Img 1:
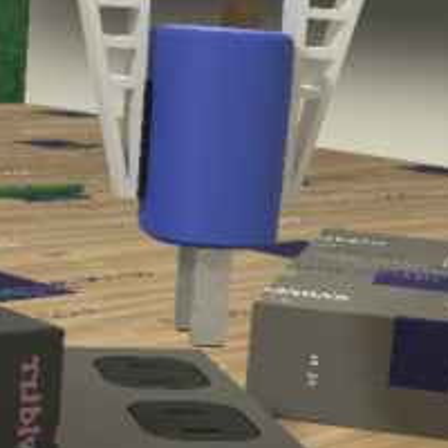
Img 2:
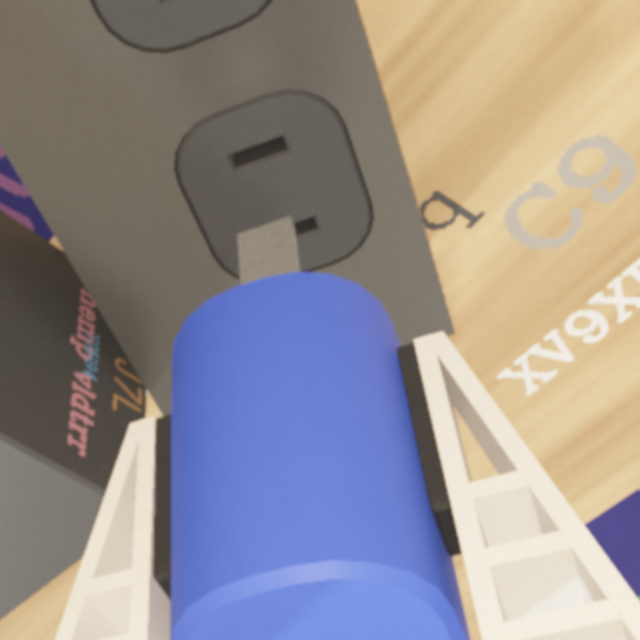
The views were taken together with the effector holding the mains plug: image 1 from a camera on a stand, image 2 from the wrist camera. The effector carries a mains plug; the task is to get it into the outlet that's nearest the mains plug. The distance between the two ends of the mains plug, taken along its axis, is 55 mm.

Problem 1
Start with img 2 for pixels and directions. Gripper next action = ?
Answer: It's lined up and straight, so guide it straight in.
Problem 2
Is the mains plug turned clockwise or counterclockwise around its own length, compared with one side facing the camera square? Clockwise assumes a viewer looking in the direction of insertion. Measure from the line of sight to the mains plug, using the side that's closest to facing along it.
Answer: Counterclockwise
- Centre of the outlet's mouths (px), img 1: [192, 420]
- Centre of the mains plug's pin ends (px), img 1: [198, 338]
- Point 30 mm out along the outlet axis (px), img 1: [205, 259]
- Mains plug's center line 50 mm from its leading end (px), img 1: [218, 57]
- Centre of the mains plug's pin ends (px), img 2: [283, 270]
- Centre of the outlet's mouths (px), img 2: [276, 194]
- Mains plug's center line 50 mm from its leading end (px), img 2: [323, 630]
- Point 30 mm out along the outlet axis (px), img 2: [295, 351]
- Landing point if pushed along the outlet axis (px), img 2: [274, 195]
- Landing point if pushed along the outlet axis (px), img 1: [191, 420]
